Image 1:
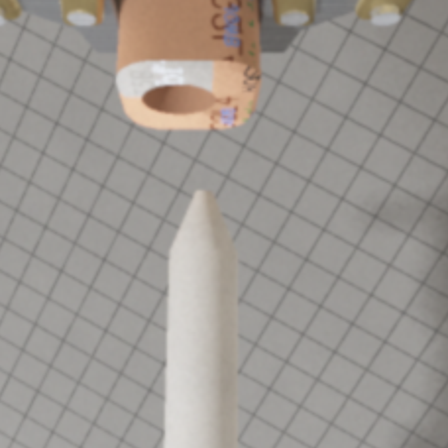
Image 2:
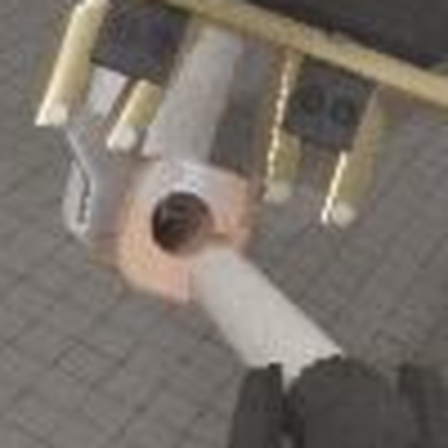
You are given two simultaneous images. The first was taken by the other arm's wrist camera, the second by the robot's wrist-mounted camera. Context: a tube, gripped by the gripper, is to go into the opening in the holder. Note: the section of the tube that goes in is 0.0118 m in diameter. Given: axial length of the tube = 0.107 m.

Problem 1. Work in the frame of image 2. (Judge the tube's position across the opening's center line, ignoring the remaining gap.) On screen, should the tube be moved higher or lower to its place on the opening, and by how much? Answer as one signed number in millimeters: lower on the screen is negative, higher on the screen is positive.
+7 mm
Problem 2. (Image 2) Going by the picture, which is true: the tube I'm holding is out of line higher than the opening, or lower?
lower
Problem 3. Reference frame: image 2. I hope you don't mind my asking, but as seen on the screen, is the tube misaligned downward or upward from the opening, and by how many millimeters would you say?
Downward, 7 mm
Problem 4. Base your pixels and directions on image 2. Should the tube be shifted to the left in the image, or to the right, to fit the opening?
It should be shifted to the left.
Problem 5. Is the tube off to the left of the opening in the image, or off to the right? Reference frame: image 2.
It's off to the right.
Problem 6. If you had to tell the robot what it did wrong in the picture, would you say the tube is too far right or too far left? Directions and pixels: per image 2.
I'd say it's too far right.
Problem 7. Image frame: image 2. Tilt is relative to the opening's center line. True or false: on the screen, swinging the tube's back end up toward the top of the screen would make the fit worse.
False
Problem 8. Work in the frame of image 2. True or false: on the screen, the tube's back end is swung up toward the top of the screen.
False
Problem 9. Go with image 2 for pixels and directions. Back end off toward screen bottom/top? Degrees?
Toward screen bottom, 6°
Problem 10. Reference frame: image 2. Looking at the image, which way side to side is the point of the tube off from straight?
Right
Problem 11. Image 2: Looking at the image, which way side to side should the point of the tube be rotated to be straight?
Left
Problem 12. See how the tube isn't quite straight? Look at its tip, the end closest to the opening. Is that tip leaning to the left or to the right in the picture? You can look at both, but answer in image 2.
Right
